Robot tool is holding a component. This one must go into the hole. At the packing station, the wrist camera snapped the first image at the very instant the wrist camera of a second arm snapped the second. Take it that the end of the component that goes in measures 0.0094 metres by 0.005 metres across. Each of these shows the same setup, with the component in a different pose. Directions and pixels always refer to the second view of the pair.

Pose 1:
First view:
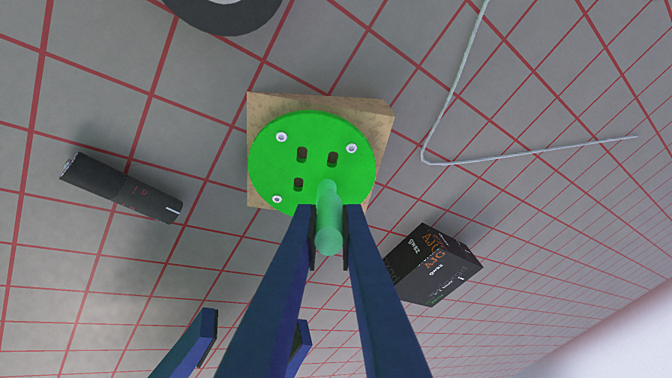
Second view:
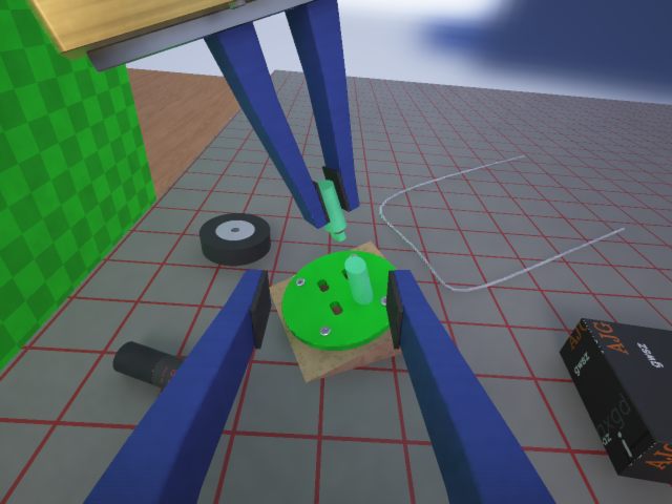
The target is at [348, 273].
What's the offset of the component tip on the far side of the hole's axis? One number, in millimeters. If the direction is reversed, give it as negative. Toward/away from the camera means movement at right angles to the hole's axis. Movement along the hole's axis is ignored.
-1
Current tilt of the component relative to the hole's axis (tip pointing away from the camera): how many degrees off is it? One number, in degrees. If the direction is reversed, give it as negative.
-7
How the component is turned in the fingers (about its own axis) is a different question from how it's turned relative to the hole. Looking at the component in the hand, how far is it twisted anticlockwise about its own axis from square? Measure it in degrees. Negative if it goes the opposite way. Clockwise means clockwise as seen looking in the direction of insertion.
0

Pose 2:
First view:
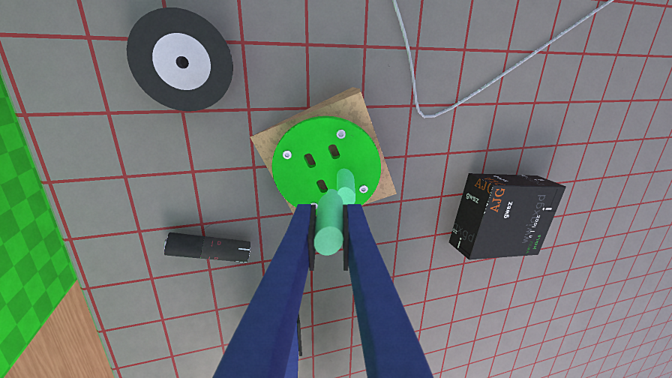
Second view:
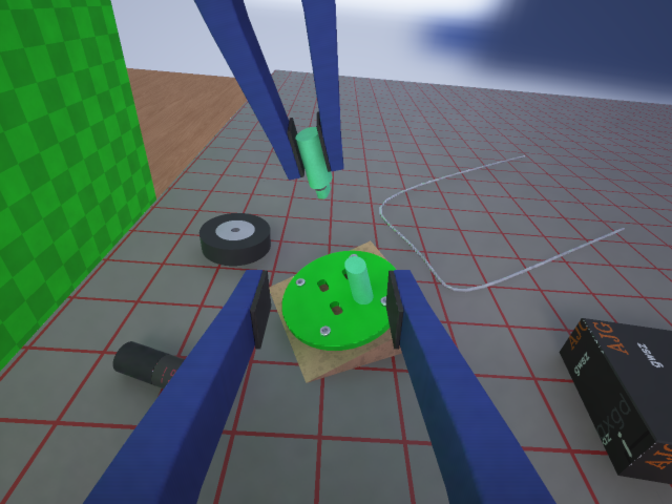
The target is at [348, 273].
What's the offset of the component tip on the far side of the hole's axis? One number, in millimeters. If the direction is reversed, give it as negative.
1
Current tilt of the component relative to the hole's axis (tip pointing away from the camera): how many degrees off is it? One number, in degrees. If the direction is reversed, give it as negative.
0
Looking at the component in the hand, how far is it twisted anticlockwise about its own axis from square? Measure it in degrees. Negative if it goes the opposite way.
-16

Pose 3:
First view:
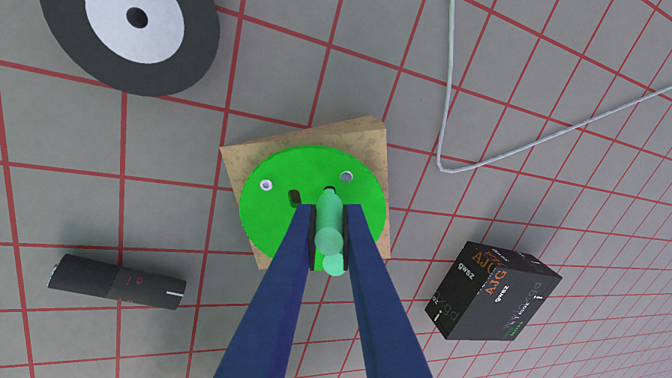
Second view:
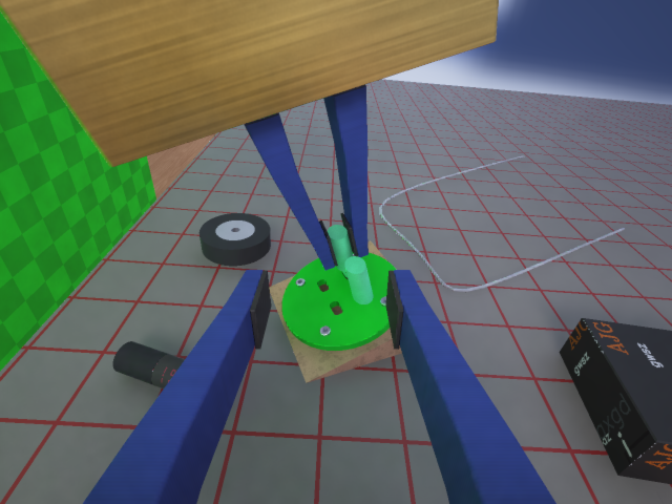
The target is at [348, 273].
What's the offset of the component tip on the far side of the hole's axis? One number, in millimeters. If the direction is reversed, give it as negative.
0
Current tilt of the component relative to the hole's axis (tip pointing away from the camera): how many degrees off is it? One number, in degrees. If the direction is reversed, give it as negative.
0
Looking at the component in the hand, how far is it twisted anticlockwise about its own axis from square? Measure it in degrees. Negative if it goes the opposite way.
7

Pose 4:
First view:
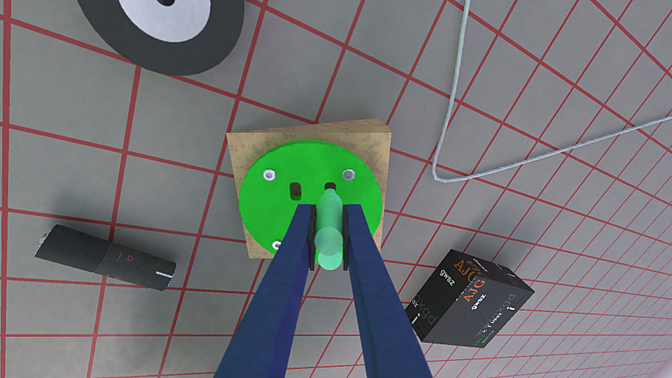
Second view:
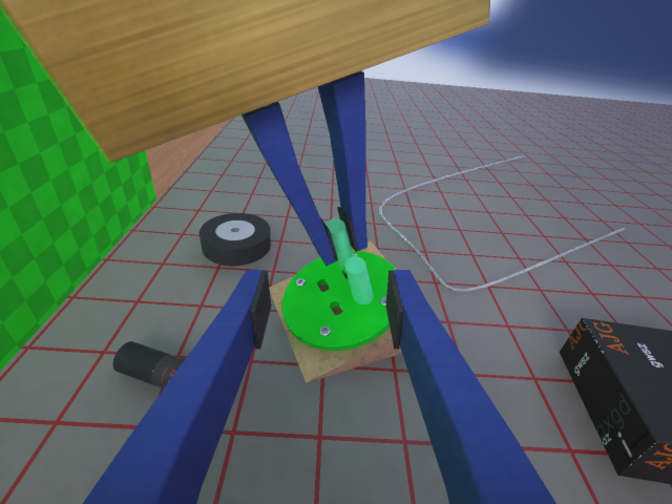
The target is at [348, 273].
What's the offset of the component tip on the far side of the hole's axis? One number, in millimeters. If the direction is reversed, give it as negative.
0
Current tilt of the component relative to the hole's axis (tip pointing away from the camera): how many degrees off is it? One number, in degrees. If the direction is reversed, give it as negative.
0
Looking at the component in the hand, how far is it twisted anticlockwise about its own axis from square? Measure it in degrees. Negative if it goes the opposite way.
0

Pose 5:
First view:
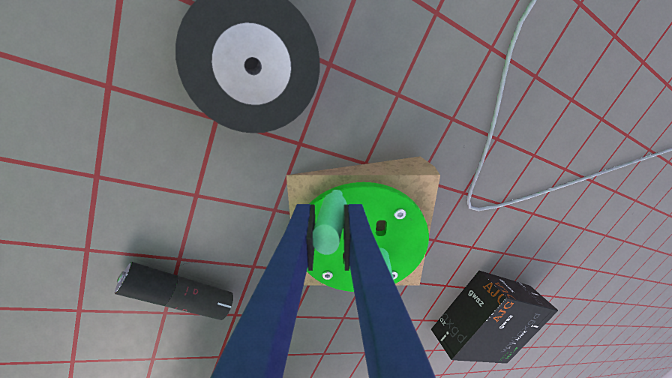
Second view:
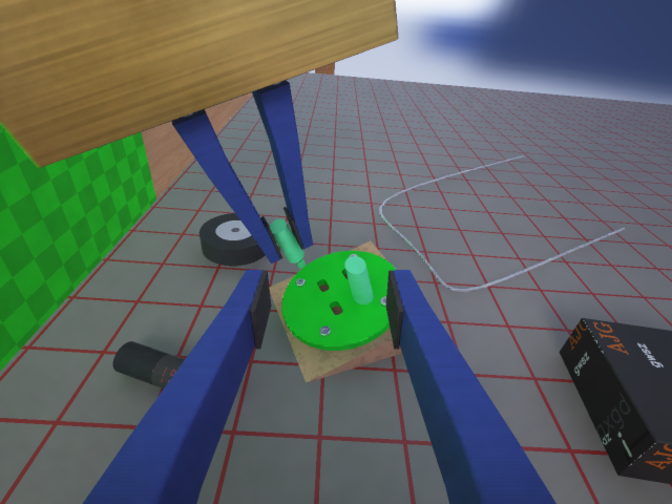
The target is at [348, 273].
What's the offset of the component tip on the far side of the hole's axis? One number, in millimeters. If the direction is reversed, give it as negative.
16
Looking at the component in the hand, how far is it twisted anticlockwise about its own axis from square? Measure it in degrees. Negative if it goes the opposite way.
0

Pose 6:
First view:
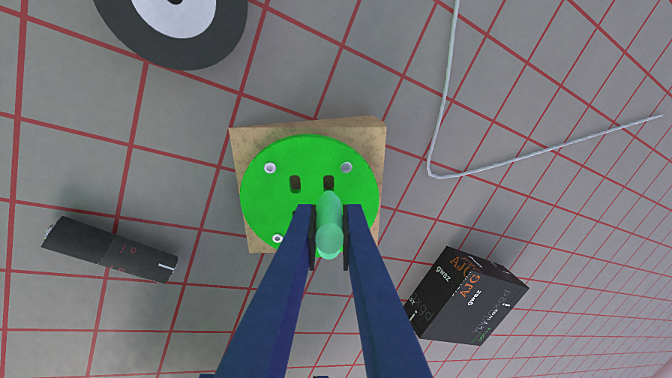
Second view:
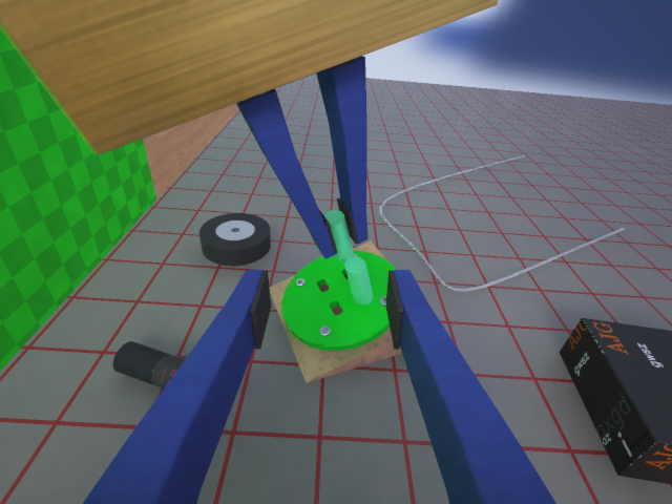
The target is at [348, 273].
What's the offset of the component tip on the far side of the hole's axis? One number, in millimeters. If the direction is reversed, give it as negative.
-2
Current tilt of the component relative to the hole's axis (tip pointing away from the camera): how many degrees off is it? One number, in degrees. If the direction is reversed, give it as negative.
-2
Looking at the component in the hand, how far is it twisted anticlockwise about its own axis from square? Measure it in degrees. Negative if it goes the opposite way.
-2
